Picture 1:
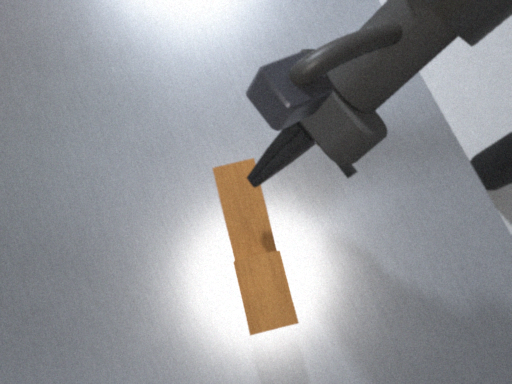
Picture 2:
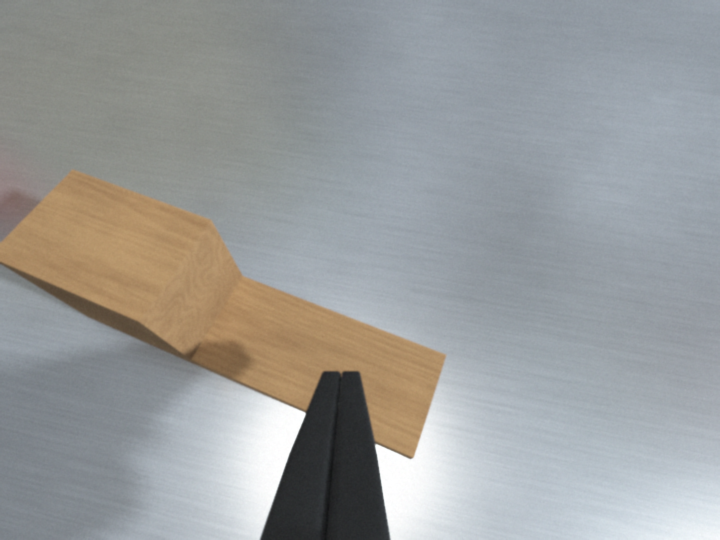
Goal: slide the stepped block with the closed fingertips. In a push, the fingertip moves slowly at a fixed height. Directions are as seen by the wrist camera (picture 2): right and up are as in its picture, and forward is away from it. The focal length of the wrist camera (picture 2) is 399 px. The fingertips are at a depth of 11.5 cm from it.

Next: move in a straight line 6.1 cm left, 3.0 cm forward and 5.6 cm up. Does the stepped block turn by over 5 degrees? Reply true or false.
true

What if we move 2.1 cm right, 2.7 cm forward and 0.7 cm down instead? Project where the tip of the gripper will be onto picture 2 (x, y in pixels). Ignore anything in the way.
[403, 379]

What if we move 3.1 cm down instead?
[341, 488]

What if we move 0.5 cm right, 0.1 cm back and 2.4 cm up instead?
[358, 297]

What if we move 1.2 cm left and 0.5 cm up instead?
[298, 361]

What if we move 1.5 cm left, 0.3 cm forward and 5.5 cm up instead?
[291, 191]

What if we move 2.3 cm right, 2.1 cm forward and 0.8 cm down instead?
[412, 385]

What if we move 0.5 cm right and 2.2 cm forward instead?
[359, 362]

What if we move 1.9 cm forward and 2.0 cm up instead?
[344, 304]
